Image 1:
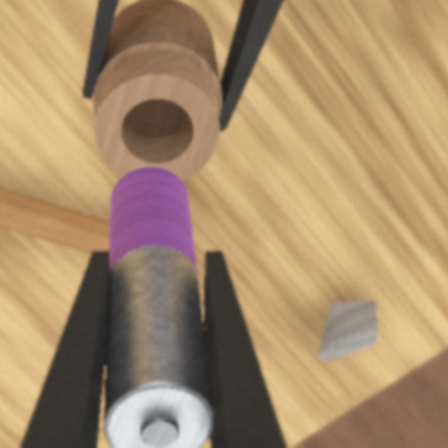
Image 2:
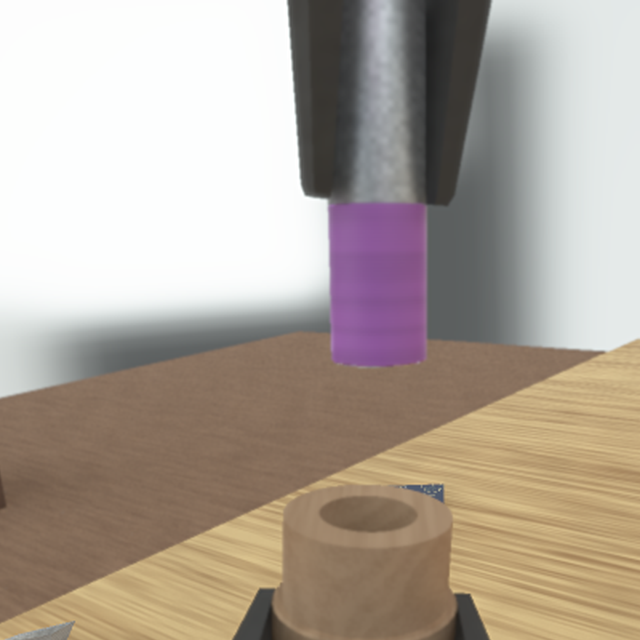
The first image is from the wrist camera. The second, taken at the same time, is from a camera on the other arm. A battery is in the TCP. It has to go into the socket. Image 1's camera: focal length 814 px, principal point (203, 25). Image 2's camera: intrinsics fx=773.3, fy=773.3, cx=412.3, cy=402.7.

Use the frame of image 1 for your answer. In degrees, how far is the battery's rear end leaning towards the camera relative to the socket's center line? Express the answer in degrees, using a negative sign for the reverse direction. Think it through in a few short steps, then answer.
If it were straight, the battery would be seen about 32° from end-on
It's seen about 35° from end-on
Its rear end leans 35 - 32 = 3° farther from the camera, so its leading end points closer to the camera
Final answer: -3
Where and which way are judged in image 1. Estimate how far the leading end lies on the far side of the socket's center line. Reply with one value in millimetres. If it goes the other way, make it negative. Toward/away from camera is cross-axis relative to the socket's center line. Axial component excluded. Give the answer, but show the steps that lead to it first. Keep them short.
Image 1: leading end at (149, 198), socket at (157, 131)
Image 2: leading end at (379, 360), socket at (368, 512)
Let g be the gap along the axis, d the offset away from image 1's camera, and s the offset to the right in image 1
s ≈ -1.2 mm
In image 1 it looks 12.4 mm out along the axis: 0.46 g + 0.89 d + 0.01 s = 12.4
In image 2 it looks 22.8 mm out along the axis: 0.93 g + 0.36 d - 0.09 s = 22.8
Solving: g = 23.8 mm, d = 1.7 mm
Final answer: +1.7
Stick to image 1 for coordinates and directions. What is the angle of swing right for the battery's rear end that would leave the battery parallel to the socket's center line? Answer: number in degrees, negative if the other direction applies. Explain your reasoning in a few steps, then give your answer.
Leading end at (149, 198)
50 mm back along its center line: (159, 426)
If it were straight, that would be at (142, 412)
The difference has a component of 17.9 px right
At about 7.89 px/mm, that's 17.9 / 7.89 = 2.3 mm
Its rear end leans asin(2.3 / 50) = 3° that way, so its leading end points left
Final answer: -3
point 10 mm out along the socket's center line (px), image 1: (156, 154)
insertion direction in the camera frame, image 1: [-0.04, -0.34, 0.94]
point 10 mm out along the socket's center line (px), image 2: (370, 451)
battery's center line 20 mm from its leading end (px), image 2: (377, 224)
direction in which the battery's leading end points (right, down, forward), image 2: [0.01, 0.98, 0.20]
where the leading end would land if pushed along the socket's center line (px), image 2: (373, 508)
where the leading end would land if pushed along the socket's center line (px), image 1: (151, 138)
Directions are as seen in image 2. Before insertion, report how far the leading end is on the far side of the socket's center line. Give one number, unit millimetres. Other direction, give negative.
+1.9
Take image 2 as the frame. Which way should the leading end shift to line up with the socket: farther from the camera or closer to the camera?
closer
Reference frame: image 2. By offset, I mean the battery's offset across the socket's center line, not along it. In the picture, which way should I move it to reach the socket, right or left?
left
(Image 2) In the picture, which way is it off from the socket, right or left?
right
